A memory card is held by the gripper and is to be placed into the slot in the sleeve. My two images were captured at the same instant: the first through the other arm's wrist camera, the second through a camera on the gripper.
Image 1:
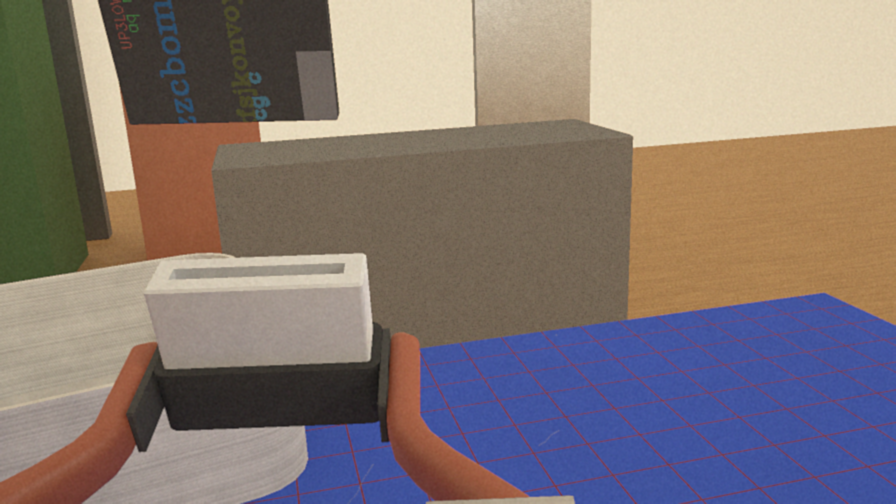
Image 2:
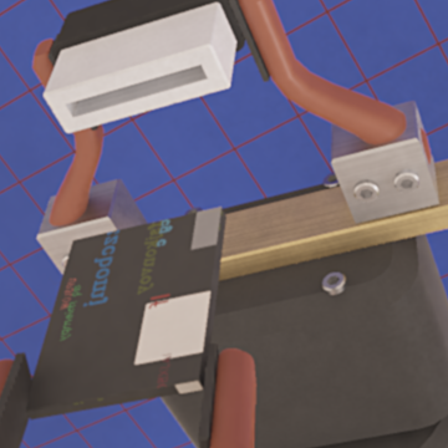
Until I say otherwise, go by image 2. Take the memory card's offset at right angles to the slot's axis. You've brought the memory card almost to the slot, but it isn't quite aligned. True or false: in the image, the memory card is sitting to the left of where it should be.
False
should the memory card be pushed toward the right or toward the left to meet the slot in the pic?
toward the left
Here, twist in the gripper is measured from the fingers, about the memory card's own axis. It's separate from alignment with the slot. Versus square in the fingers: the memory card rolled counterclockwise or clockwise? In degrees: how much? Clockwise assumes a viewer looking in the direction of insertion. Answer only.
Counterclockwise, 15°
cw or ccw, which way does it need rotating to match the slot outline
ccw
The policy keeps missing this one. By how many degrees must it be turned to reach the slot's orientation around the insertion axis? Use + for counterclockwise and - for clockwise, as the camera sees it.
2°
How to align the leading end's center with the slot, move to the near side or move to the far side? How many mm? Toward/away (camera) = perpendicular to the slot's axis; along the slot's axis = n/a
Near side, 4.8 mm
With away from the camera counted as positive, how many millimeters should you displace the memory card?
-4.8 mm
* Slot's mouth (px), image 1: [257, 271]
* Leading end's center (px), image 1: [235, 119]
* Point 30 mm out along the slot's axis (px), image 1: [220, 65]
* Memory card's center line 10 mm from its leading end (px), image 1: [220, 33]
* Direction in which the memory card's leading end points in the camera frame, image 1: [0.02, 0.85, 0.53]
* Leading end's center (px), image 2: [148, 227]
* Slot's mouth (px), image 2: [135, 91]
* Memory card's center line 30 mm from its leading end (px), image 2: [114, 388]
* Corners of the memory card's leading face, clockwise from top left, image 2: [73, 239], [221, 205], [226, 216], [79, 248]
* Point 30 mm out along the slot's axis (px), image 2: [102, 210]
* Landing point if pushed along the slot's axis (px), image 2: [171, 125]
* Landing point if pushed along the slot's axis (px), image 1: [268, 302]
